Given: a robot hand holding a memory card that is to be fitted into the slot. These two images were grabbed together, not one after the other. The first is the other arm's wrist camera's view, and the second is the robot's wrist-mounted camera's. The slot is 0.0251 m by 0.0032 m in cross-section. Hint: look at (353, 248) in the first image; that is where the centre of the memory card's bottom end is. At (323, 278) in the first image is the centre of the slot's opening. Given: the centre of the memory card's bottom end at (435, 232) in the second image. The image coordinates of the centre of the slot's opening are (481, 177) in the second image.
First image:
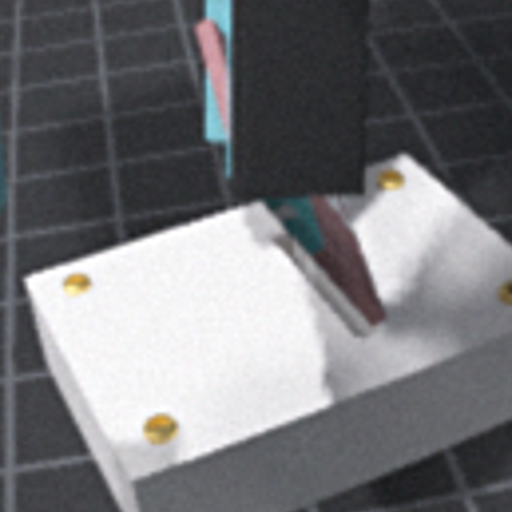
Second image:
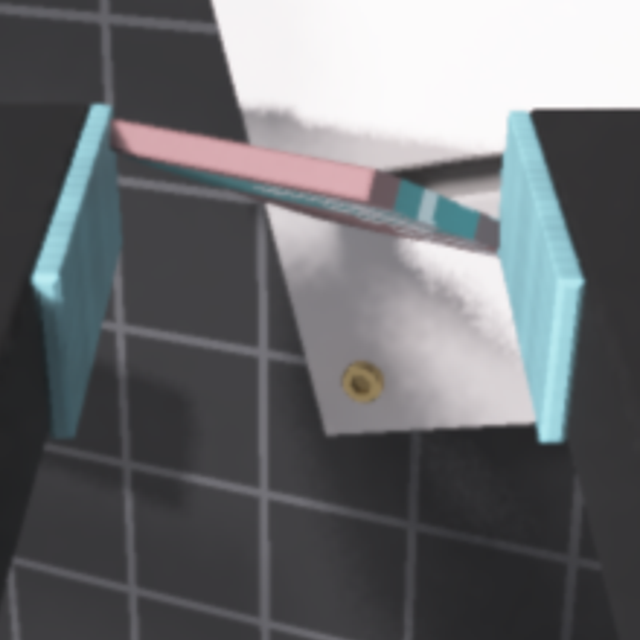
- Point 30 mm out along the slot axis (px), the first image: (306, 63)
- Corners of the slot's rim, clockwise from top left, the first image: (270, 234), (291, 227), (384, 328), (360, 337)
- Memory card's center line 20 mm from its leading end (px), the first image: (276, 155)
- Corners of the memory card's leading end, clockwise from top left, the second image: (322, 196), (567, 246), (560, 271), (316, 219)
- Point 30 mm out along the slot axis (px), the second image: (366, 304)
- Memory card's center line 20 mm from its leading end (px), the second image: (312, 188)
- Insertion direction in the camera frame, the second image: [0.37, -0.34, 0.86]
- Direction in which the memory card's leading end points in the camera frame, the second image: [0.53, 0.14, 0.84]
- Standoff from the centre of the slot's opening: 5.5 mm
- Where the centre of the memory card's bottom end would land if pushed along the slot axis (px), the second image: (453, 212)
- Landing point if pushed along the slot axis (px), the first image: (355, 284)
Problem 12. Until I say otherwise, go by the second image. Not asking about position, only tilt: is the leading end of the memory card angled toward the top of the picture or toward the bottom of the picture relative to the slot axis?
Down
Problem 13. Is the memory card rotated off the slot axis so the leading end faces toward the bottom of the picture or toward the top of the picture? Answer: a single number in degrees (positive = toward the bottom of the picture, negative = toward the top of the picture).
26
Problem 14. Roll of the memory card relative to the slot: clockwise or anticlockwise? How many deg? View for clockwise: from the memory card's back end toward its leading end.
17 degrees clockwise
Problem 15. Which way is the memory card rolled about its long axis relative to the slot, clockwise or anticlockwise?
Clockwise
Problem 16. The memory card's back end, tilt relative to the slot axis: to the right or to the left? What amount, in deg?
13 degrees left
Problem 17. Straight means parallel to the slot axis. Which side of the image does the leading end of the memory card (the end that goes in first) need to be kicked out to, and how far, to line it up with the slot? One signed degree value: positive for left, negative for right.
13°
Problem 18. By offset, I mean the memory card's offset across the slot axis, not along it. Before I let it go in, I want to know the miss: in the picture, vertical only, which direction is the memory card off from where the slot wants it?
Down
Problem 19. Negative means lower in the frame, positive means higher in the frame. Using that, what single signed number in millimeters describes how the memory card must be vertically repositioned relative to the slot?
+3.6 mm
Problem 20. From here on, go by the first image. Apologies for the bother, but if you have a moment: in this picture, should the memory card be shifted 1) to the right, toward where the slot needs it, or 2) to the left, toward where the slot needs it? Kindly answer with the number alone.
2
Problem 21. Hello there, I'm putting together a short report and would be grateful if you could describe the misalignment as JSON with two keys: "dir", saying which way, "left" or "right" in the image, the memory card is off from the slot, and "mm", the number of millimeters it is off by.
{"dir": "right", "mm": 3.9}
